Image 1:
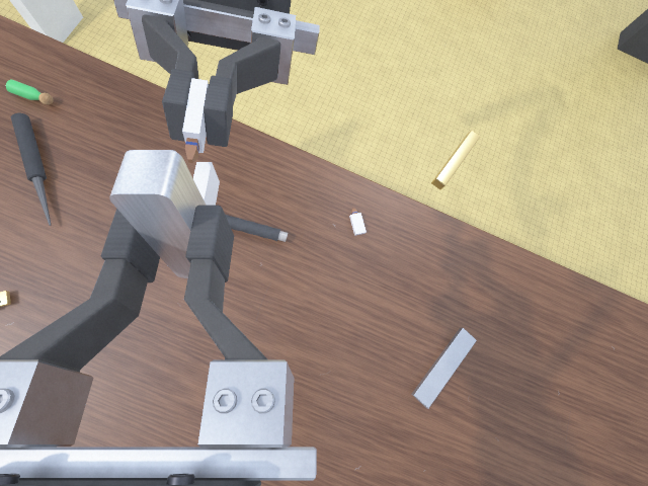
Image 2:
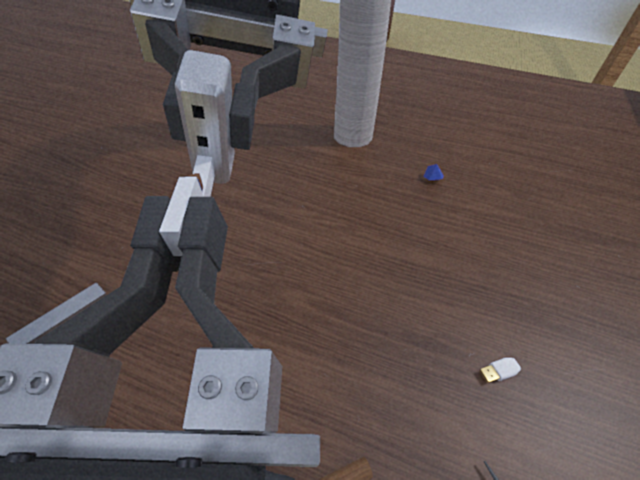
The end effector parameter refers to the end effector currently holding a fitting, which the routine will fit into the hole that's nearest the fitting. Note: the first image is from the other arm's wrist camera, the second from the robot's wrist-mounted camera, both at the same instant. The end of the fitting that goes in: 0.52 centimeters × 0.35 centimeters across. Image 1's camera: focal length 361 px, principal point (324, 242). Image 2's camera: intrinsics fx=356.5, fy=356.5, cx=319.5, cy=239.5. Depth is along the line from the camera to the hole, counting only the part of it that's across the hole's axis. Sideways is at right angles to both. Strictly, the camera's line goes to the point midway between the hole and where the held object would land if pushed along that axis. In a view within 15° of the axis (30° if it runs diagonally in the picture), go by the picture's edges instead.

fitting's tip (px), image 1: (190, 161)
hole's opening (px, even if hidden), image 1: (185, 198)
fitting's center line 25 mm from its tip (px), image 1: (200, 100)
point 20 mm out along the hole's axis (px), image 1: (196, 150)
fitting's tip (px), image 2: (198, 175)
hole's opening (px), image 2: (202, 141)
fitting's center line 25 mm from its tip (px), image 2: (179, 233)
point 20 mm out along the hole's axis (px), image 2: (191, 187)
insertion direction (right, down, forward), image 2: [0.02, -0.88, 0.47]
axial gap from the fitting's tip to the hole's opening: 15.1 mm
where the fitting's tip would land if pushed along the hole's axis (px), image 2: (206, 141)
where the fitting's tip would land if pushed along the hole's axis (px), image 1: (181, 197)
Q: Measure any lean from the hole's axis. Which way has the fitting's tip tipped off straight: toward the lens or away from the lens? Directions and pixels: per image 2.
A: Away from the lens, by 9.1°.
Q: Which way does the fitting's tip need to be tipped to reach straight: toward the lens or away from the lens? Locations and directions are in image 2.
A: Toward the lens, by 9.1°.
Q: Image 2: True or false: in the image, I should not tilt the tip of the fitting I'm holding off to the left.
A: False
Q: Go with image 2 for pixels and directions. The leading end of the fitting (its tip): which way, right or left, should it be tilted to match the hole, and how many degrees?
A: Left, 3.3°
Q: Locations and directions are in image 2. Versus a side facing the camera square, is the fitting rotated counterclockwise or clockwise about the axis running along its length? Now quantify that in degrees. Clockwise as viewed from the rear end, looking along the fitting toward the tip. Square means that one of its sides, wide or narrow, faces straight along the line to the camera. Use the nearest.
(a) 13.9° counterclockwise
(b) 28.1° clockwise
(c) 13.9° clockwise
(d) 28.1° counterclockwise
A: d
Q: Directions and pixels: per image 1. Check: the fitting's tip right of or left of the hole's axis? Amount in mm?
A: left, 1.1 mm
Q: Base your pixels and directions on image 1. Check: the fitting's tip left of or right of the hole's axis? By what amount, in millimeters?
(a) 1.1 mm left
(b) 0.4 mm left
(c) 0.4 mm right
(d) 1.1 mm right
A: a
